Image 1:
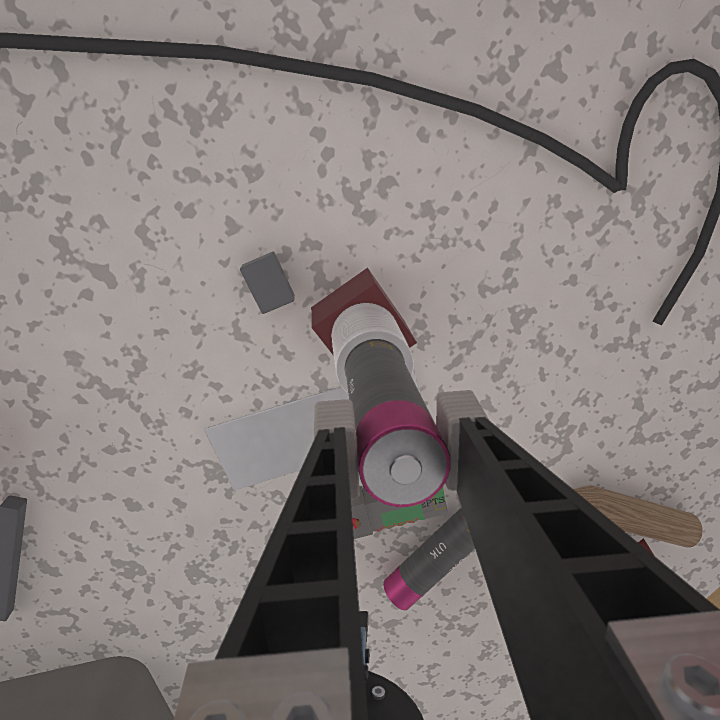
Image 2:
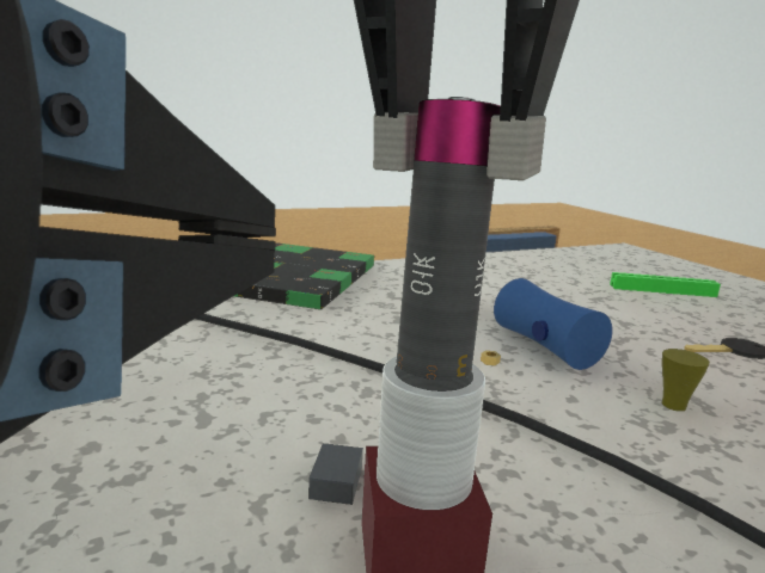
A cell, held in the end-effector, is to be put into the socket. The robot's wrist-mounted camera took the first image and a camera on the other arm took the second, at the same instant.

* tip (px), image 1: (374, 368)
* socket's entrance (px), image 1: (375, 367)
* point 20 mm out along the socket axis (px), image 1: (382, 391)
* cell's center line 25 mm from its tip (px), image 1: (382, 394)
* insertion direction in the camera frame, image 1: [-0.09, -0.38, 0.92]
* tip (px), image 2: (433, 366)
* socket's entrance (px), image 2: (433, 372)
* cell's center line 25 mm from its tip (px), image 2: (442, 279)
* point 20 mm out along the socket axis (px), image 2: (440, 304)
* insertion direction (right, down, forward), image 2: [-0.06, 0.95, 0.30]
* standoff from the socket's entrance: 0.16 cm
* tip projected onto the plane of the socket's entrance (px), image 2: (433, 371)
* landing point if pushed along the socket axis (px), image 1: (374, 367)
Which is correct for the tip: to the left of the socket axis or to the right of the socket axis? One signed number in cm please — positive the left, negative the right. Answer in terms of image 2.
+0.02
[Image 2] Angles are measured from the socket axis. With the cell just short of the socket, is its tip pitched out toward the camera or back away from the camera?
Out toward the camera
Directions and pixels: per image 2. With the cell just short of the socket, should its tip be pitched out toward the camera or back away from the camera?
Back away from the camera
